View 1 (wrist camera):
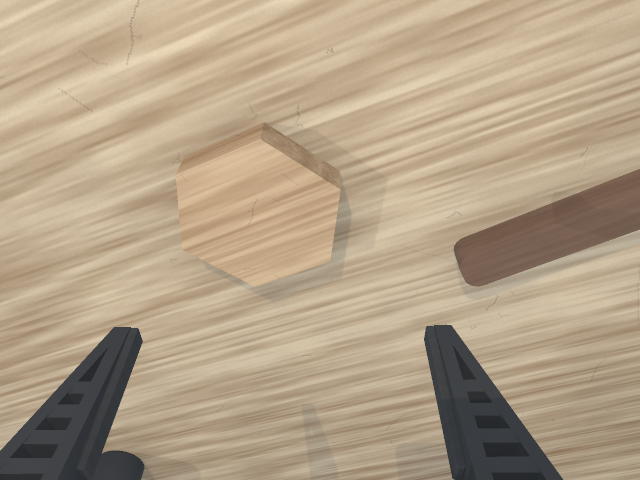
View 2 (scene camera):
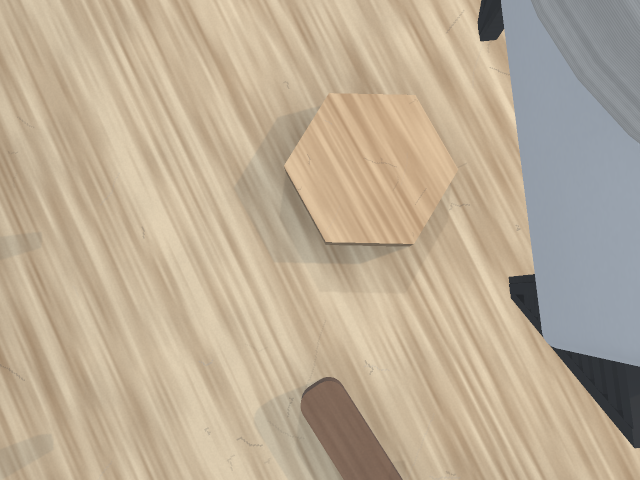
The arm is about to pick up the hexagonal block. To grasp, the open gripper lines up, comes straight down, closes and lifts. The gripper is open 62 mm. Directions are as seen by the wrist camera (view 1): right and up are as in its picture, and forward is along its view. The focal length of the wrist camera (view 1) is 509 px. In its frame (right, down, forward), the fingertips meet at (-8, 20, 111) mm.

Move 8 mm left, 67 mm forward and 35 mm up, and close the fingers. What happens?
The fingers miss it, and close on air.

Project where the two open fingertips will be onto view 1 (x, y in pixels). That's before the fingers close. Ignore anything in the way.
(185, 199) and (362, 197)
